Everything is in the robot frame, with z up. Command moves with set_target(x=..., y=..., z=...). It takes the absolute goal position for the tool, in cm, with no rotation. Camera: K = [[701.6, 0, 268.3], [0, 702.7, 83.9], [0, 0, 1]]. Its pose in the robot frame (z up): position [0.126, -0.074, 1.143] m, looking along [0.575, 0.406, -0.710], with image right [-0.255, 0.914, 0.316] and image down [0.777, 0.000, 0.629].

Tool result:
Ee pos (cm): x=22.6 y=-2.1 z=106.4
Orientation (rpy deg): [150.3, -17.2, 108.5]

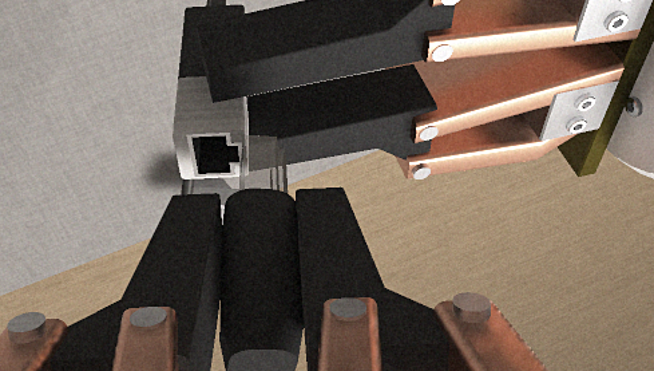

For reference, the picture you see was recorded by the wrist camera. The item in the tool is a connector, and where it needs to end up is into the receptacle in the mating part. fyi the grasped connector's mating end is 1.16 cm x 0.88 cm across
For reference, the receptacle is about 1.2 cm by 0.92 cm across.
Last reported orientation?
[150.3, -17.2, 108.5]

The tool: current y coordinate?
-2.1
